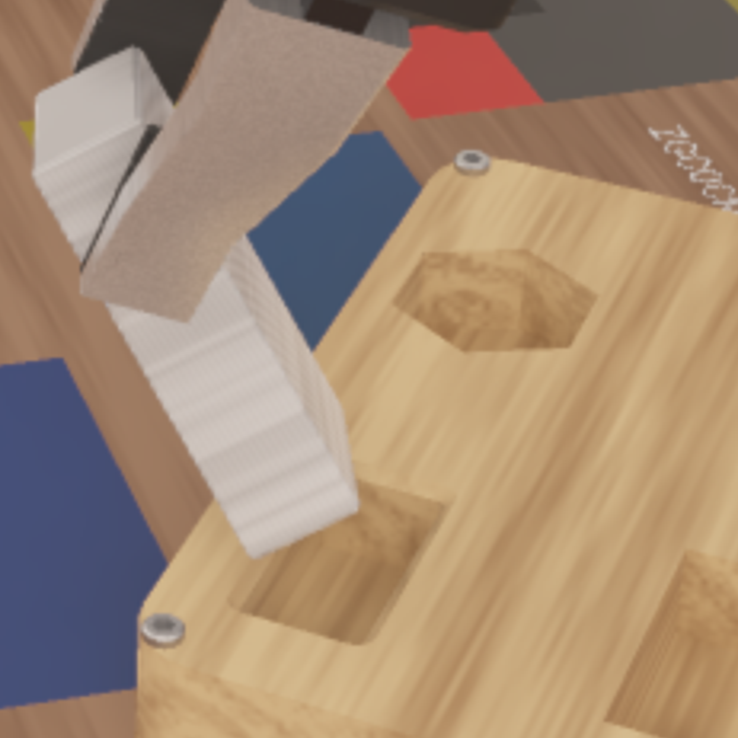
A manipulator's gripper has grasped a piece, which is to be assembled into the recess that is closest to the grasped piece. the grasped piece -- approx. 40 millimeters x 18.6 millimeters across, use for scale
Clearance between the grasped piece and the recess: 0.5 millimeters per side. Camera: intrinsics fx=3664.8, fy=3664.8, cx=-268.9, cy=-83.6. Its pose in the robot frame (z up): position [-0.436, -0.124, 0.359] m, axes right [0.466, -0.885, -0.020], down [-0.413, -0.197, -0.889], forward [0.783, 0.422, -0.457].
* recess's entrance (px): [344, 546]
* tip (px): [300, 485]
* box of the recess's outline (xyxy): [237, 460, 446, 638]
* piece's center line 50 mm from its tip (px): [147, 216]
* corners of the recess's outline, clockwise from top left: [328, 460], [446, 492], [360, 638], [237, 602]
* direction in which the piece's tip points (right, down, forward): [0.49, 0.85, 0.17]
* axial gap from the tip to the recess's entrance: 9 mm
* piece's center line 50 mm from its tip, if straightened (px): [317, 212]
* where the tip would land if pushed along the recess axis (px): [297, 532]
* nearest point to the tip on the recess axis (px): [347, 499]

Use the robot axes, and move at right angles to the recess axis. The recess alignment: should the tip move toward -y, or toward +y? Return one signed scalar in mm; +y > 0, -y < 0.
-8

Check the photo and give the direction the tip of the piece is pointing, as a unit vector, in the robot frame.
[0.01, -0.53, -0.84]

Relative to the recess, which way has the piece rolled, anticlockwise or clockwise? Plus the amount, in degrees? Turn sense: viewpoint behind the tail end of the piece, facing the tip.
anticlockwise, 26°

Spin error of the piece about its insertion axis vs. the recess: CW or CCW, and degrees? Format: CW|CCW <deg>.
CCW 26

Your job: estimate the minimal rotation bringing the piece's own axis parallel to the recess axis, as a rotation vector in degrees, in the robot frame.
[32, 1, 0]

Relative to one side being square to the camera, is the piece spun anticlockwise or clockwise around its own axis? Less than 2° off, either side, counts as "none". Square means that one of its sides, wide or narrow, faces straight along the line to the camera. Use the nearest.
clockwise

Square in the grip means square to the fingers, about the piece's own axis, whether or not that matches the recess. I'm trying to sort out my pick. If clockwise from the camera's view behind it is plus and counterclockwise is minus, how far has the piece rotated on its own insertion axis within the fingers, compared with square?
-9°

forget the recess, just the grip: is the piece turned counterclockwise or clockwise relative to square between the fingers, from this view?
counterclockwise

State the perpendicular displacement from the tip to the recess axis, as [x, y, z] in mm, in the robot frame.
[-0.2, -7.8, 0.0]

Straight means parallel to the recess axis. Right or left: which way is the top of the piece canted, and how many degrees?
Left, 31 degrees

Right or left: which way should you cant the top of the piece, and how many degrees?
Right, 31 degrees

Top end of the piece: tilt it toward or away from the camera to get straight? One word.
toward

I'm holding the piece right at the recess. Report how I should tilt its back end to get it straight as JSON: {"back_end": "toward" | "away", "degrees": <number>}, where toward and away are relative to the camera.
{"back_end": "toward", "degrees": 10}

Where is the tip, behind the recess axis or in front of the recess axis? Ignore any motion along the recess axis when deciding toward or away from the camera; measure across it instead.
behind

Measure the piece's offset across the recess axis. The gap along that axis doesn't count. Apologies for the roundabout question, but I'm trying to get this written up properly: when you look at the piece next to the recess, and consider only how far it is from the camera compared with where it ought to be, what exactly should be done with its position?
Move it closer to the camera
